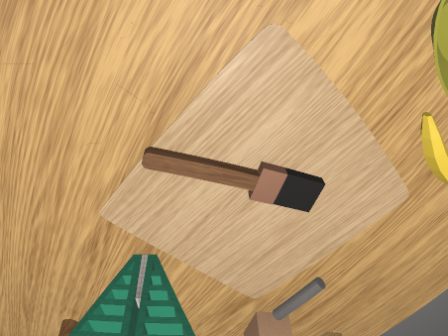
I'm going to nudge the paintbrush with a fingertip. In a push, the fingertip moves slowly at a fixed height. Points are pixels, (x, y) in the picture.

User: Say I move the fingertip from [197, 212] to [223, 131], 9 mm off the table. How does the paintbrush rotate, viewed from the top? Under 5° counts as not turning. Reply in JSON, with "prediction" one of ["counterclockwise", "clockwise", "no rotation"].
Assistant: {"prediction": "clockwise"}
